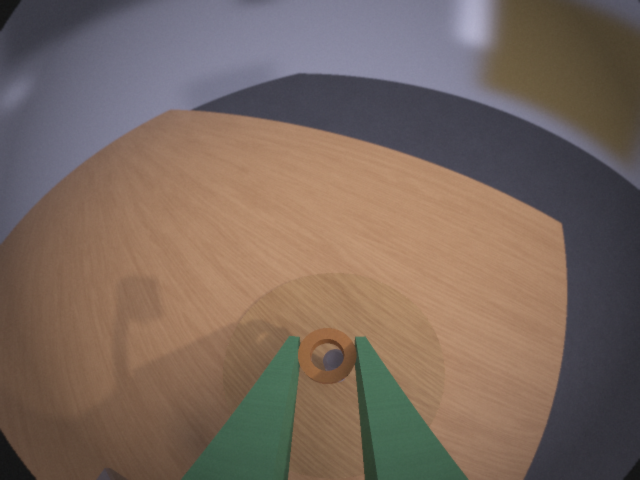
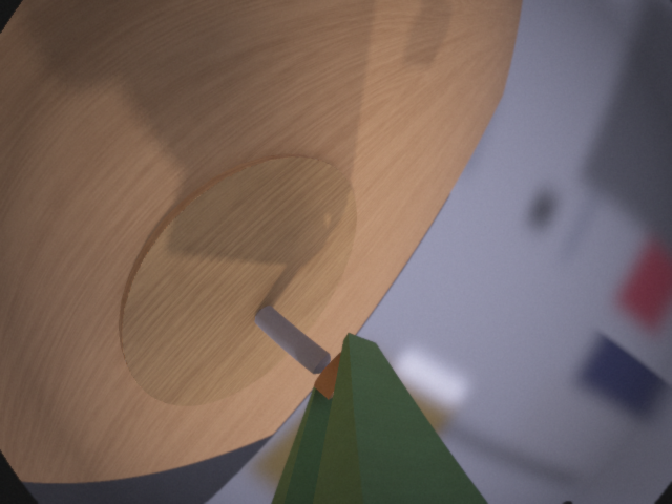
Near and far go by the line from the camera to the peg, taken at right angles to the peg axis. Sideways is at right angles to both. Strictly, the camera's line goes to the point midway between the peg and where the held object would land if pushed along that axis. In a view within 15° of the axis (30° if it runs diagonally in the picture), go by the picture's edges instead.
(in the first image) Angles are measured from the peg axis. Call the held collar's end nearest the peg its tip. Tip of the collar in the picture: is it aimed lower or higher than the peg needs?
higher

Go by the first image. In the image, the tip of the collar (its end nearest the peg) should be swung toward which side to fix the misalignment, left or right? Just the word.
right

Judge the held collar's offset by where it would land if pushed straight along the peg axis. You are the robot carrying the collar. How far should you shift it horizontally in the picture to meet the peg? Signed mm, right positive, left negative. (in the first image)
+3.8 mm

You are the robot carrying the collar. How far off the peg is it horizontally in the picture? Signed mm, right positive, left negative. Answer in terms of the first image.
-3.8 mm

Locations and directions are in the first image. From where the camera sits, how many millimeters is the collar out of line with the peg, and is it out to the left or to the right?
3.8 mm, to the left
